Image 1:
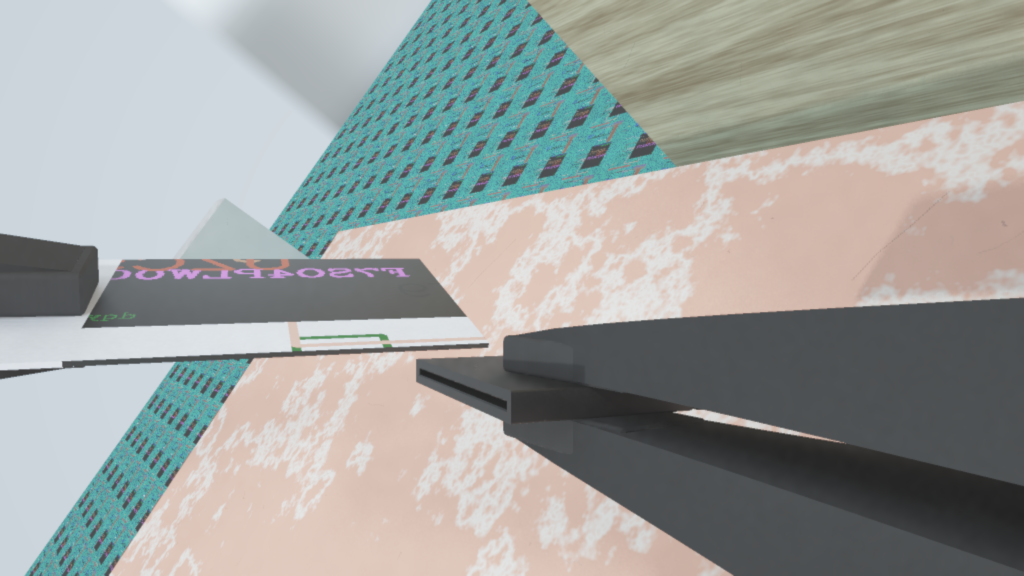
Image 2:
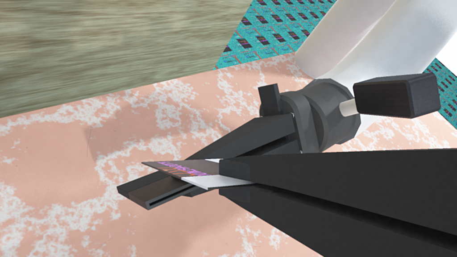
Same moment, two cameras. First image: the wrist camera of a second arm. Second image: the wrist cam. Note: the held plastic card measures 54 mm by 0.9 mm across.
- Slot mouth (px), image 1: (454,385)
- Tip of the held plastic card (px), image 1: (449,295)
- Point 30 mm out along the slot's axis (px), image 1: (298,394)
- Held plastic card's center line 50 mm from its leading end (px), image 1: (170,301)
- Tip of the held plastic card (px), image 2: (184,160)
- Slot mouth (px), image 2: (189,187)
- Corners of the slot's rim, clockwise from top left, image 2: (150,203), (223,172), (223,174), (151,205)
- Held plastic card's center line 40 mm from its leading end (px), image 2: (214,168)
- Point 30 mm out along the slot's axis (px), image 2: (213,195)
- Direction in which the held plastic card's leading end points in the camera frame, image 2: [-0.51, -0.02, 0.86]
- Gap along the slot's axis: 1.4 mm
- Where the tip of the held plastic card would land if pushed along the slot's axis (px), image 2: (183,160)
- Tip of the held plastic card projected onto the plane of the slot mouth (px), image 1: (455,295)
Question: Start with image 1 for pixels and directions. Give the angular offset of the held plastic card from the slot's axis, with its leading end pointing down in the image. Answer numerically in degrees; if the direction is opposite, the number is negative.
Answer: -1
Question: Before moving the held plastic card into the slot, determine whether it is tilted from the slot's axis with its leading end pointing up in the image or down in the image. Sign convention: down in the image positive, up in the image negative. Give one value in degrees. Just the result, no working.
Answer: -1
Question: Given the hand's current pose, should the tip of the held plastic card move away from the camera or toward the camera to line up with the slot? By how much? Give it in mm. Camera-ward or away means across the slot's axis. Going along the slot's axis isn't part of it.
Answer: Away, 1.9 mm
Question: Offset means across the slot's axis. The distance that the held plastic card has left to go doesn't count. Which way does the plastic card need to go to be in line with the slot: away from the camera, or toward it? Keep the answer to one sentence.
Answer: It needs to go away from the camera.
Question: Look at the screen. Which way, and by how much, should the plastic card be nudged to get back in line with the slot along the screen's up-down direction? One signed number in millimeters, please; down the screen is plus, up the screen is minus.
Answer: +17.8 mm
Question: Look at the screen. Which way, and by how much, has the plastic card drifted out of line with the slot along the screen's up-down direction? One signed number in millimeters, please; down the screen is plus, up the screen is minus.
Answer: -17.8 mm
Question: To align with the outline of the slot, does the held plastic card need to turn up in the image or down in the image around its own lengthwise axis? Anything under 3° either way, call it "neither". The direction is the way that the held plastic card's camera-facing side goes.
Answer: Up
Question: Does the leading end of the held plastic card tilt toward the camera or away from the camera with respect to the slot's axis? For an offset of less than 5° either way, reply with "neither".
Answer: neither
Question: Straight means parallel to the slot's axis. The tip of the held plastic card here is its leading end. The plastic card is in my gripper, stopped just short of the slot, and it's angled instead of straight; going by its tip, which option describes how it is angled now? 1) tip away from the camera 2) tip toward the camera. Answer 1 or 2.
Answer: 2
